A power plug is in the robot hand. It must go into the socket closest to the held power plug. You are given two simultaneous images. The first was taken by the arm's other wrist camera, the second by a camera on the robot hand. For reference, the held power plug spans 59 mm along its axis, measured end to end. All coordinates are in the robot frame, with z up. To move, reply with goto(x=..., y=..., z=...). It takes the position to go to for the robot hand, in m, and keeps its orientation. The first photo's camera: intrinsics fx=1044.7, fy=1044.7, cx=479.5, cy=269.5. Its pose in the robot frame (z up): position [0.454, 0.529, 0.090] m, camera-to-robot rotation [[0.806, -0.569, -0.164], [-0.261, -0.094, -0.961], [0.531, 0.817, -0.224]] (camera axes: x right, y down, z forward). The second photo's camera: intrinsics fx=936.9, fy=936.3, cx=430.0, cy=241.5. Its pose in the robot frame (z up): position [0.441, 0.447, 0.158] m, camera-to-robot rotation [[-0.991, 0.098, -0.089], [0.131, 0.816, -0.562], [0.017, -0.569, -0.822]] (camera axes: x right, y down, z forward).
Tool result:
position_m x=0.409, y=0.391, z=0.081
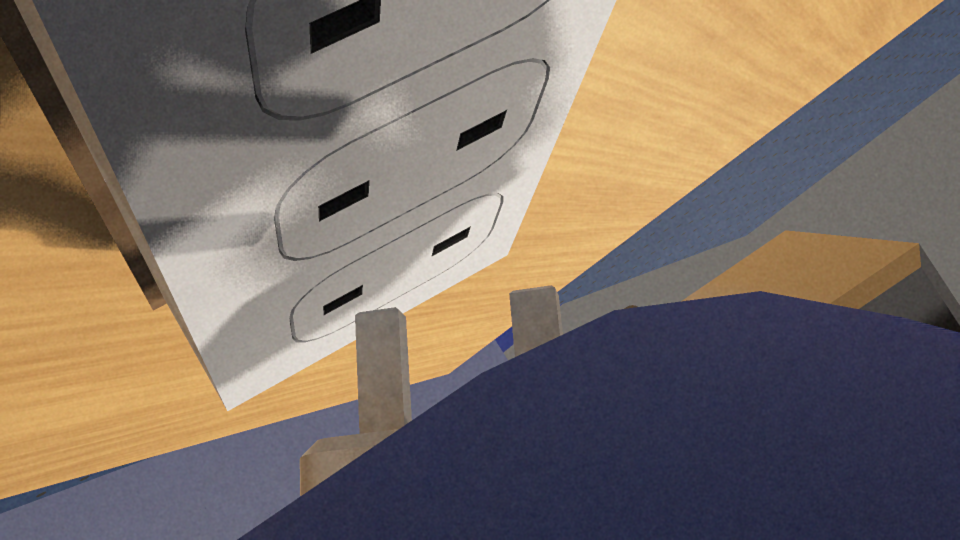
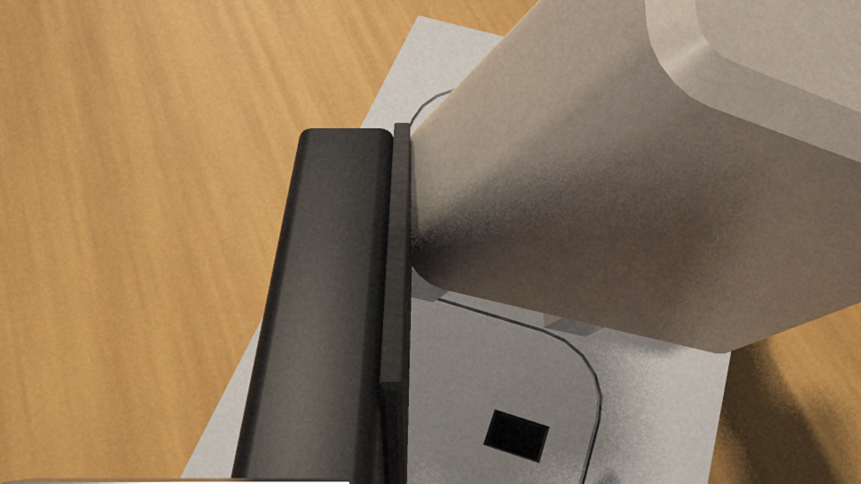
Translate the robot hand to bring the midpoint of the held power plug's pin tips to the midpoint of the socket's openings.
goto(x=0.416, y=0.397, z=0.063)
